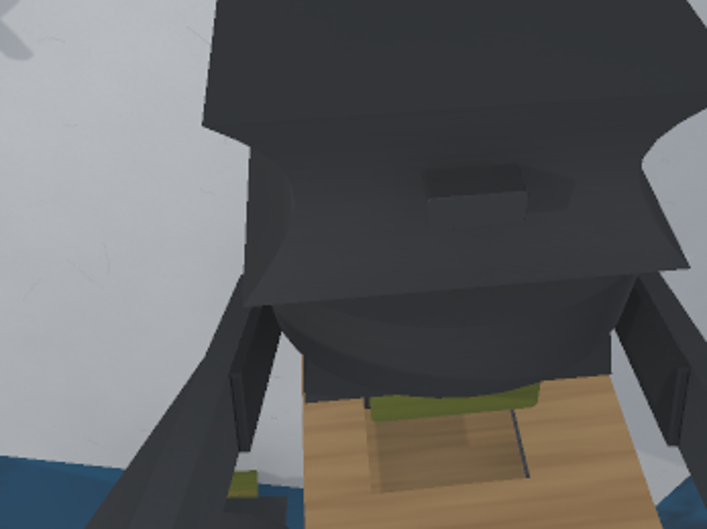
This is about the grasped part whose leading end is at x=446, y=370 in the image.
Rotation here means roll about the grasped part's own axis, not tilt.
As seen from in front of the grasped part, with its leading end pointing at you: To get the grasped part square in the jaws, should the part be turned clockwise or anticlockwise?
anticlockwise

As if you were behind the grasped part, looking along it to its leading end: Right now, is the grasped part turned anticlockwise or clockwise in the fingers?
anticlockwise
